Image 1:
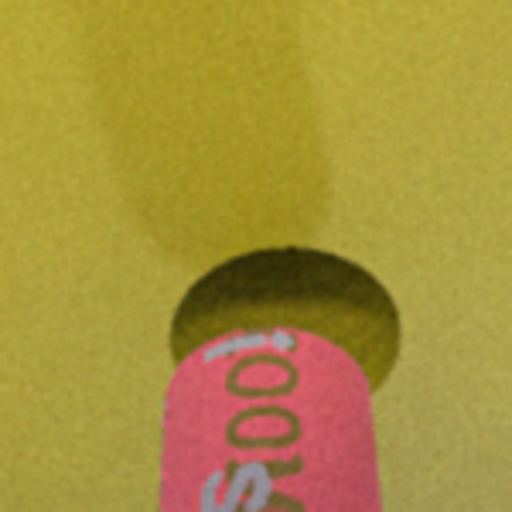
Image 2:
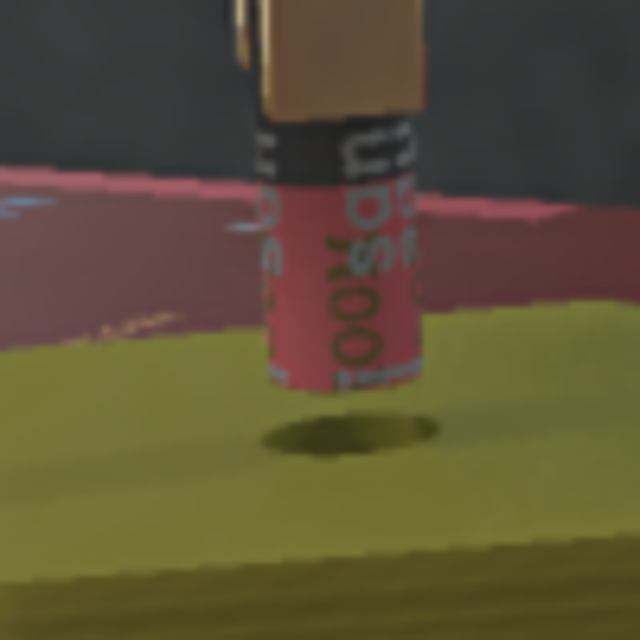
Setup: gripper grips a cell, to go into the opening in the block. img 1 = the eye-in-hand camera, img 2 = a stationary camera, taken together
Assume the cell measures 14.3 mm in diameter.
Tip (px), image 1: x=267, y=402
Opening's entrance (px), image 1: x=285, y=339
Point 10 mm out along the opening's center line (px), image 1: x=290, y=452
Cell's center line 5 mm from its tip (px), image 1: x=269, y=463
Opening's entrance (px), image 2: x=350, y=434
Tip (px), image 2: x=346, y=377
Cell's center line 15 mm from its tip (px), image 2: x=337, y=220
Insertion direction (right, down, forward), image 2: [0.12, 0.97, 0.22]
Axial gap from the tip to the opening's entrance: 6 mm
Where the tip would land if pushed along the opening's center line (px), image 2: x=351, y=437
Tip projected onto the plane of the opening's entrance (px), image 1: x=265, y=338
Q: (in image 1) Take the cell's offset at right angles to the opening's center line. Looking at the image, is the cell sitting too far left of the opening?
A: Yes
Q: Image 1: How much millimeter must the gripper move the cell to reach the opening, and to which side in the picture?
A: 1 mm to the right
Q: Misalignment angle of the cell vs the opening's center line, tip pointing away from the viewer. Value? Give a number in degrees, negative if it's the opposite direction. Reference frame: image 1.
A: -1
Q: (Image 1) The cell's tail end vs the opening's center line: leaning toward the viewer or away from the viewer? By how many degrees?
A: Away, 1°
